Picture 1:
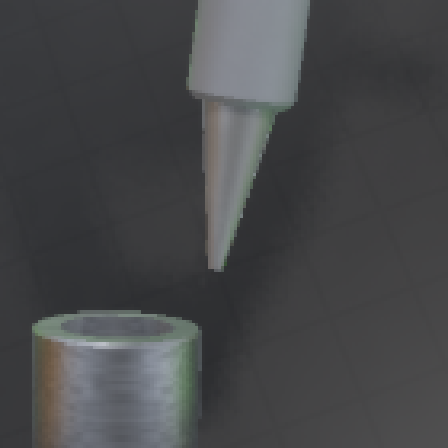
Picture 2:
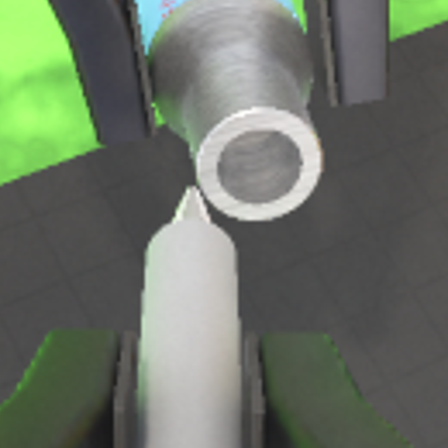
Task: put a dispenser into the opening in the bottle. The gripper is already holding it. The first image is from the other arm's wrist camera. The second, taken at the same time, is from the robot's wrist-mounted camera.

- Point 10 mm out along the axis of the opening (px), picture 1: (119, 247)
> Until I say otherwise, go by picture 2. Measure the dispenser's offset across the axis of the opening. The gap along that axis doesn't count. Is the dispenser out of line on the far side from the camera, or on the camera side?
On the camera side, 3.2 mm.
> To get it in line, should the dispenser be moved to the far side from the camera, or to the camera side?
To the far side from the camera, 3.2 mm.
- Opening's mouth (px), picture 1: (117, 326)
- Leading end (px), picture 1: (215, 268)
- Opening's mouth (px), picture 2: (259, 166)
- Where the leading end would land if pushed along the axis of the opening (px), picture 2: (187, 167)
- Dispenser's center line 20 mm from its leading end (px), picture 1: (239, 107)
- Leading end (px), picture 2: (192, 191)
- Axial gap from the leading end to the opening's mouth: 8.0 mm
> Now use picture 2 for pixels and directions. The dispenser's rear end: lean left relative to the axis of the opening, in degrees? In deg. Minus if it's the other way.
6
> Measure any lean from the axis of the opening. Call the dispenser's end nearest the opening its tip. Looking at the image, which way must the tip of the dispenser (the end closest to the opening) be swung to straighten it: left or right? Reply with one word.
left
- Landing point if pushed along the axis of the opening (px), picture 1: (212, 332)
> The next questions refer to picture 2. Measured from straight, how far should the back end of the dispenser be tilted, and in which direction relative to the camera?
4°, away from the camera
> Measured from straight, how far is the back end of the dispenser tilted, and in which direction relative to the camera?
4°, toward the camera
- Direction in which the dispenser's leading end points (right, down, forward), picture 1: [-0.14, 0.95, 0.27]
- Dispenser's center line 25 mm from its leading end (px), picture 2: (191, 270)
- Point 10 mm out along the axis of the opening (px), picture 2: (268, 196)
